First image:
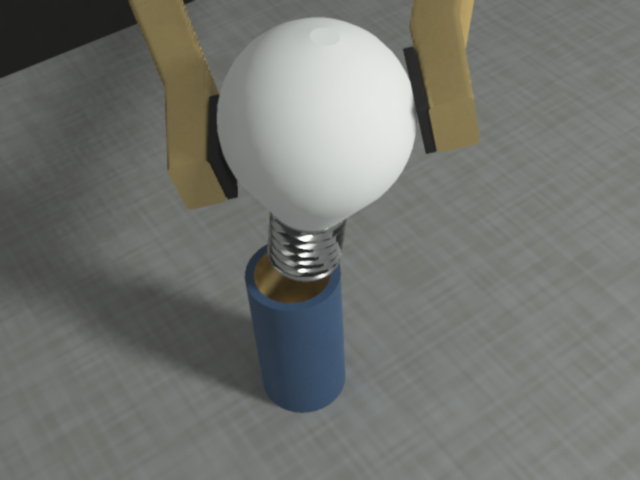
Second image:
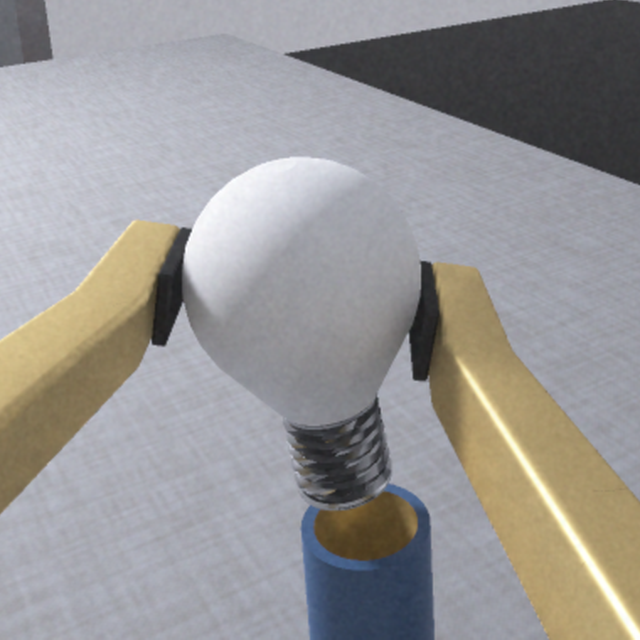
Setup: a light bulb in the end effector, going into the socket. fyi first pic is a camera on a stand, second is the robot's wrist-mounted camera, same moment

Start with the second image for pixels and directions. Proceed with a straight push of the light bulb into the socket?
No. Tilt the light bulb's rear end 7° right, pivoting on its bottom. Shift the light bulb 3.0 mm right and 1.7 mm closer to the camera. Then push it straight in.
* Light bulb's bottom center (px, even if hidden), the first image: (304, 255)
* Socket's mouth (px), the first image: (292, 272)
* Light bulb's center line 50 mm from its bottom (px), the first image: (321, 74)
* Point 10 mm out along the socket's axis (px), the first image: (289, 244)
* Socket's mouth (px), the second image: (365, 523)
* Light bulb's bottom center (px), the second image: (345, 480)
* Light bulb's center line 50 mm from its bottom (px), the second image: (289, 214)
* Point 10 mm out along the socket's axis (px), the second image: (362, 473)
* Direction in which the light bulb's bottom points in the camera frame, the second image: [0.17, 0.94, 0.28]
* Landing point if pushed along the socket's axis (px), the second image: (348, 517)
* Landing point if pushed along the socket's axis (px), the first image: (306, 276)
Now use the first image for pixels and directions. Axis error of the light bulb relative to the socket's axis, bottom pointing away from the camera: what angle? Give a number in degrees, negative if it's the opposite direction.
0
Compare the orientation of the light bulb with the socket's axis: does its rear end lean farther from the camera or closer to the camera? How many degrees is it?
0°
